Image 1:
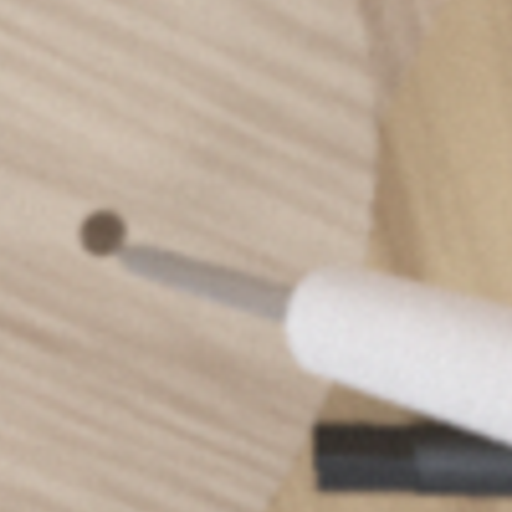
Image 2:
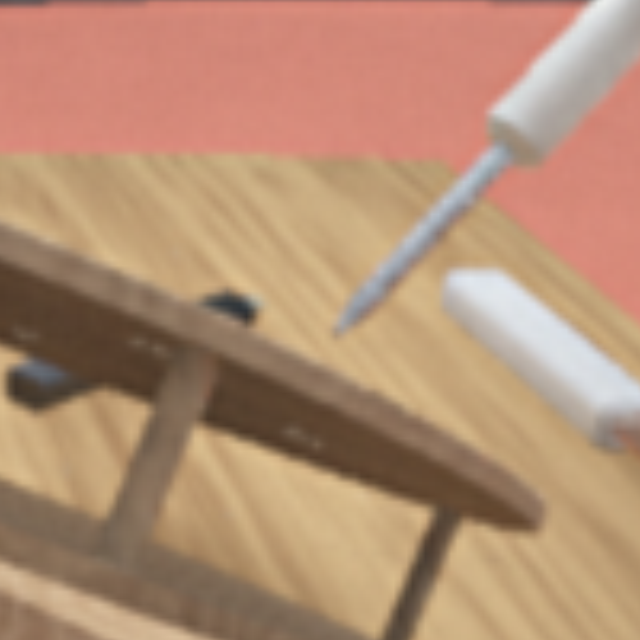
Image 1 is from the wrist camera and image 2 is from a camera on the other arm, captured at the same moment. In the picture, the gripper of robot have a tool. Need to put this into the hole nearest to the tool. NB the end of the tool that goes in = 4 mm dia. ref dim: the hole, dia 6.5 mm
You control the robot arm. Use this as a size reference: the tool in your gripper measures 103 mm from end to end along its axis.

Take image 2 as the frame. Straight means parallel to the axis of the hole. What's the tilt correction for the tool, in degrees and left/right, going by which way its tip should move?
20° right
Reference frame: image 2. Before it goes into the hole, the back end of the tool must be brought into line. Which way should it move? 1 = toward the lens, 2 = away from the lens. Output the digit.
1
